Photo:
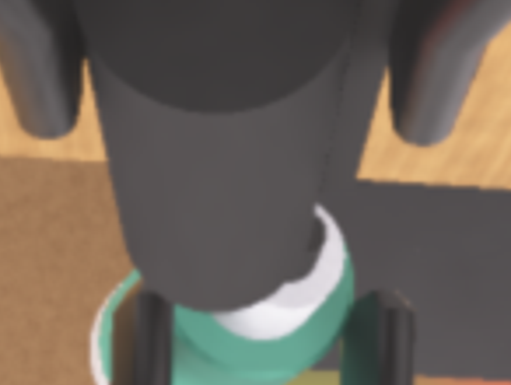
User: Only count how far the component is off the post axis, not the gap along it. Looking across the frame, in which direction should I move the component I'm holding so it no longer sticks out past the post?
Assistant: To the right.

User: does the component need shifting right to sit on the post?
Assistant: yes

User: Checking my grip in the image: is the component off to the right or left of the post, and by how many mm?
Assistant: Left, 9.7 mm

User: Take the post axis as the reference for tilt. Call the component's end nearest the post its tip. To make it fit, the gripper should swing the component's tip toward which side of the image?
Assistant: Left

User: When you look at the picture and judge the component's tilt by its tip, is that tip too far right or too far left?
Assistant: The tip is too far right.

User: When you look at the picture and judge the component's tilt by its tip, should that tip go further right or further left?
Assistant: The tip should go further left.

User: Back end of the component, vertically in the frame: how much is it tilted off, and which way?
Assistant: 3°, down

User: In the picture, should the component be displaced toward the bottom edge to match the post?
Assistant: No

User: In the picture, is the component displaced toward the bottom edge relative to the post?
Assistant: Yes
